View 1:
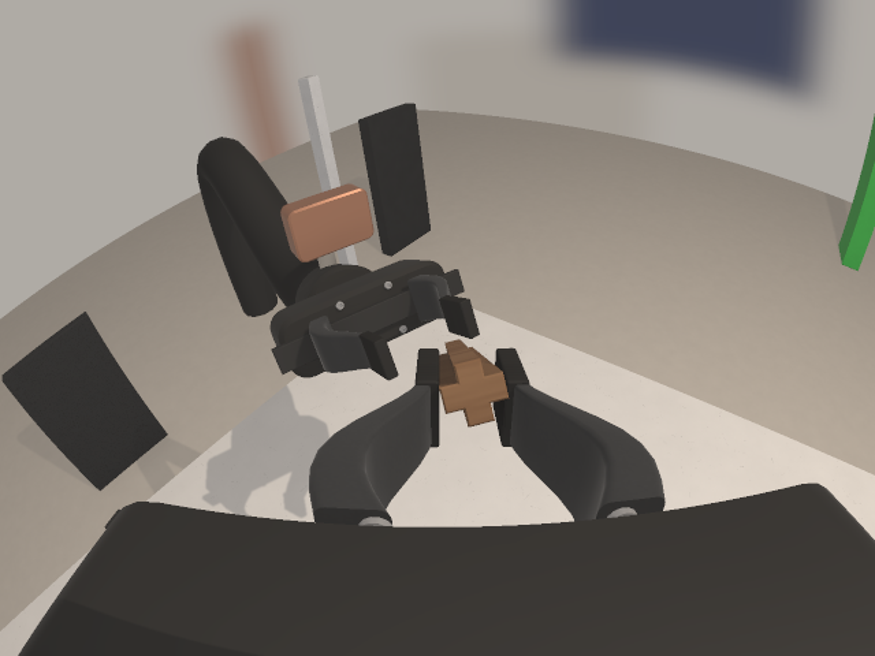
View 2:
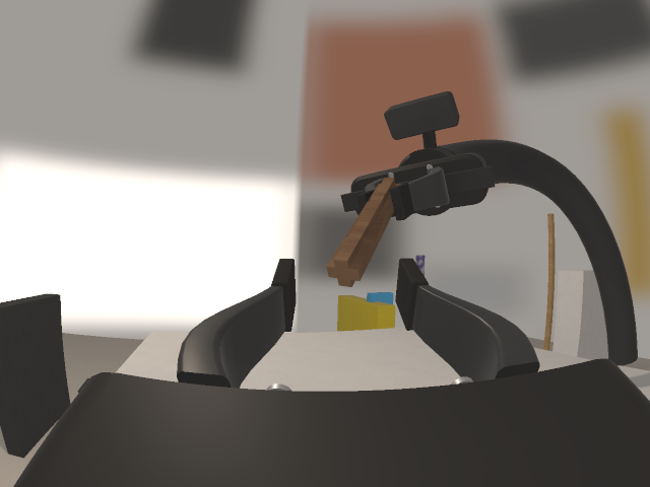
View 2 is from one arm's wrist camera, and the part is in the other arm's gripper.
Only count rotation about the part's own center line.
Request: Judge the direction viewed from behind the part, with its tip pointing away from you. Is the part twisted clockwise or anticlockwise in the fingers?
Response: anticlockwise
